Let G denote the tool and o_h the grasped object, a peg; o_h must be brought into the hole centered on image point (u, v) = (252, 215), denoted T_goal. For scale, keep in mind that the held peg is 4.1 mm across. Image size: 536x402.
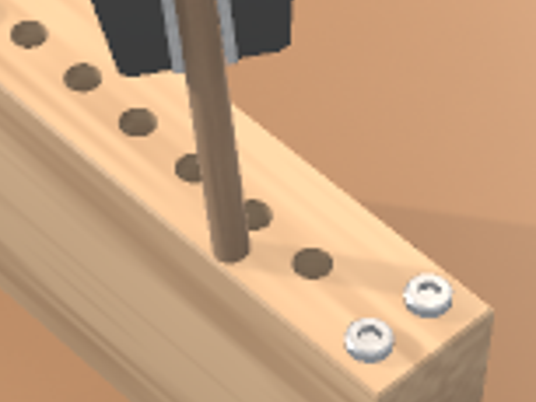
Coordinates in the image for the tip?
(231, 249)
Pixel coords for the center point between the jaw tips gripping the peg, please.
(200, 42)
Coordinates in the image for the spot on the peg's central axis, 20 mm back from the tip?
(211, 115)
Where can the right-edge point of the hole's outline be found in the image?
(273, 215)
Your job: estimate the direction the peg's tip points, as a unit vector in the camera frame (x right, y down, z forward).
[0.11, 0.60, 0.79]
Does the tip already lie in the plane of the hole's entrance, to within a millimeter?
yes
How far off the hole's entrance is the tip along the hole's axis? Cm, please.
0.0 cm
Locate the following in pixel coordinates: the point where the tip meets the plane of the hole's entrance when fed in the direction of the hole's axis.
(231, 251)
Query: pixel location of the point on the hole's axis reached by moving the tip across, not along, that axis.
(252, 212)
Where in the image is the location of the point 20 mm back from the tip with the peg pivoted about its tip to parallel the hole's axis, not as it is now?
(234, 118)
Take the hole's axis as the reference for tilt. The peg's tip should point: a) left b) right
a
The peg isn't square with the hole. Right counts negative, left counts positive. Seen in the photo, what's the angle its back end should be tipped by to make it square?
-6°
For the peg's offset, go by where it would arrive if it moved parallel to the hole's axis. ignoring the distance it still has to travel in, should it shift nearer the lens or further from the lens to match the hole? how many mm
further from the lens, 5 mm
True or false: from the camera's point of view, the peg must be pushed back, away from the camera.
True
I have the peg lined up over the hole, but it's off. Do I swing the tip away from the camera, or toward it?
Away from the camera.
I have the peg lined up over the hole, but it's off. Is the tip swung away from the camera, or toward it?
Toward the camera.
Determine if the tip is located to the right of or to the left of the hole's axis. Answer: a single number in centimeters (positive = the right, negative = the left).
-0.2
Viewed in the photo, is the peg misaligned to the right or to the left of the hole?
Left
